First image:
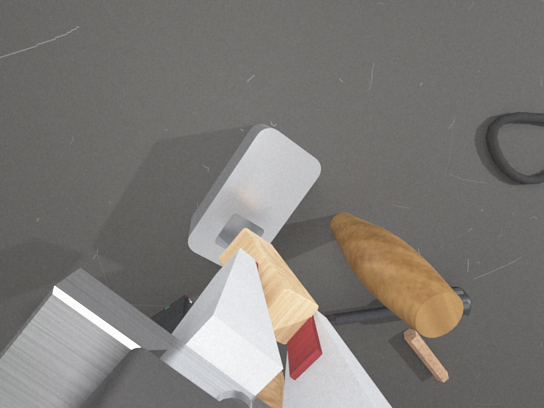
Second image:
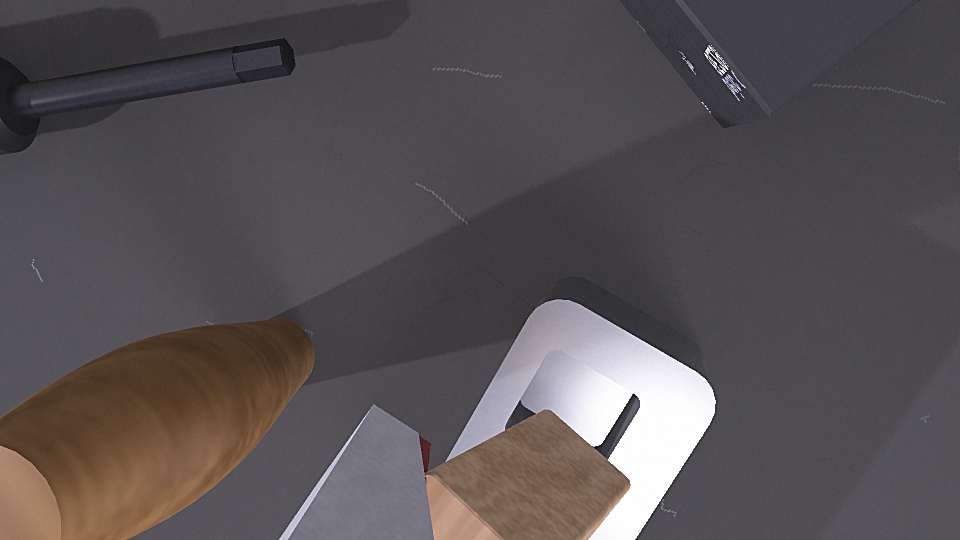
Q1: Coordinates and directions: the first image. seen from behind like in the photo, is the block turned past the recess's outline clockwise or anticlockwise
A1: clockwise

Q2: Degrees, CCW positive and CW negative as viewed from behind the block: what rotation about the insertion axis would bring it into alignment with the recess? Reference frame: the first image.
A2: 6°

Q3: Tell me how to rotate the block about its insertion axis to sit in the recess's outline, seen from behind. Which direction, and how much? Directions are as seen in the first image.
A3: Counterclockwise, 6 degrees

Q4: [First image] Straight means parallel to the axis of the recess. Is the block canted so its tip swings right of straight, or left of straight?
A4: Left

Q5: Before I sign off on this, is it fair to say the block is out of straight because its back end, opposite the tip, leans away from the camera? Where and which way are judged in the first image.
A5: Yes

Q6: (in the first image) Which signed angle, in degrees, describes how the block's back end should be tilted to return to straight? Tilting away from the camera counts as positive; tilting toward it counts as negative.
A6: -9°

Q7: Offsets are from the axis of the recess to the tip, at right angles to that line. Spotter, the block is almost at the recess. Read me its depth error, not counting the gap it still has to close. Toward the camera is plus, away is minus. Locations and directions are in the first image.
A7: +3 mm

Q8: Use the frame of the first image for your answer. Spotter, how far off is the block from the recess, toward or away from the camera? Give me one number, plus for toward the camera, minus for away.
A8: +3 mm

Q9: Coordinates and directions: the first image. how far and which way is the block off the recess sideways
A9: 1 mm right
